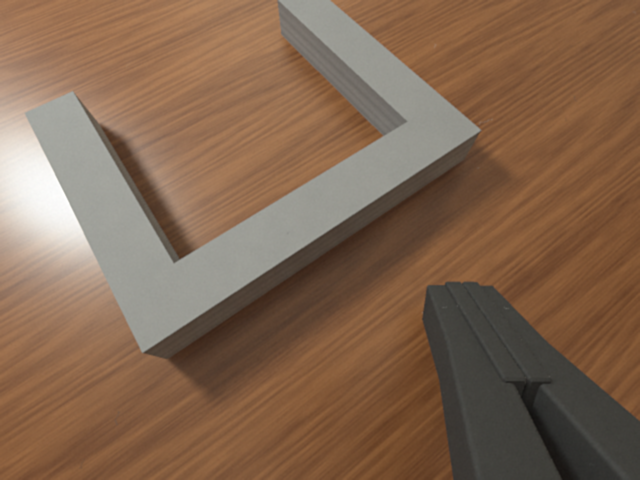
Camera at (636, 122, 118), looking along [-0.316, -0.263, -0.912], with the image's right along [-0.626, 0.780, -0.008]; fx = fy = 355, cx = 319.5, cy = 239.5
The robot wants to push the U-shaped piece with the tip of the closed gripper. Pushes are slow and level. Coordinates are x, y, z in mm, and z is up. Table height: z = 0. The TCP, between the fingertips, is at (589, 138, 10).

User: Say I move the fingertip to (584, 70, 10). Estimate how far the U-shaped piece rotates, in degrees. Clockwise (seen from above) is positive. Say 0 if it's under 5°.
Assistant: 0

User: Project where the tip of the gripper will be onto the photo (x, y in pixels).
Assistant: (300, 176)
